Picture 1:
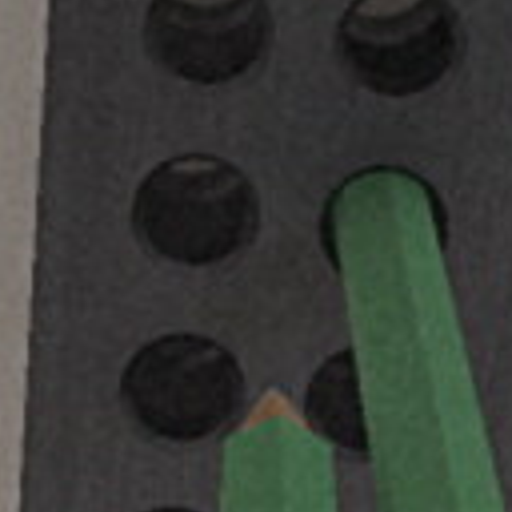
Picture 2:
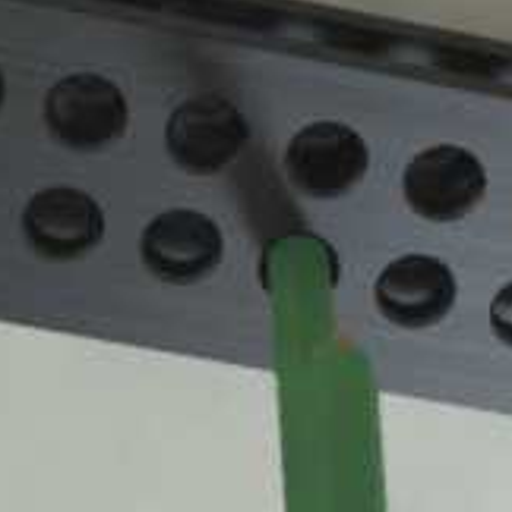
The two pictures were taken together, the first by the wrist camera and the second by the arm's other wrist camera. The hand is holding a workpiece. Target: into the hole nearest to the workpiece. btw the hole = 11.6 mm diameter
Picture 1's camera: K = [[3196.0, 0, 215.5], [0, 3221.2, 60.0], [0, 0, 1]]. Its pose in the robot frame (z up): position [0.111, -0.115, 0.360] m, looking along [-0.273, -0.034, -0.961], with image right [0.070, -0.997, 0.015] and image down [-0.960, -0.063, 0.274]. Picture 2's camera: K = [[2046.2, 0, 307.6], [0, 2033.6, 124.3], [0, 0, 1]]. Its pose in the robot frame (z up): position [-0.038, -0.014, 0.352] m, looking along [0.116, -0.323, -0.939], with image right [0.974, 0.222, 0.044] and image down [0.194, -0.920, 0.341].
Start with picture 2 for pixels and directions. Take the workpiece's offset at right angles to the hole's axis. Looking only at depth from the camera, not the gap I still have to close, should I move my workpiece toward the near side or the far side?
Toward the near side.
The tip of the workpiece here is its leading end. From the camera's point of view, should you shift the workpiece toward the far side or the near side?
The near side
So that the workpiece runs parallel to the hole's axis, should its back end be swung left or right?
Right
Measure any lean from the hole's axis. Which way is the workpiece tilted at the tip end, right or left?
Right
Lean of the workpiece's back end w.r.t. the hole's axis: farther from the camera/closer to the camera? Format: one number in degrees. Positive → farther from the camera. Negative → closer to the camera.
-2
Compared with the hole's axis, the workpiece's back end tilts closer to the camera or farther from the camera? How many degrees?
Closer, 2°
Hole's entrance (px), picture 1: (195, 216)
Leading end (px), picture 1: (272, 393)
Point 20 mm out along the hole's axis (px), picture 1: (197, 282)
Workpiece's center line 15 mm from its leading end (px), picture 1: (275, 467)
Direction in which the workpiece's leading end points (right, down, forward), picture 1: [0.00, -0.32, 0.95]
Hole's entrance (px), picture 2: (326, 160)
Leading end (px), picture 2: (338, 328)
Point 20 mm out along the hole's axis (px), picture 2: (333, 207)
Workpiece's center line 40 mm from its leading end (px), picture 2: (343, 465)
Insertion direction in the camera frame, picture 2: [-0.04, -0.34, 0.94]
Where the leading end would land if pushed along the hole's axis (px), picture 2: (320, 197)
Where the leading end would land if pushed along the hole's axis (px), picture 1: (257, 215)
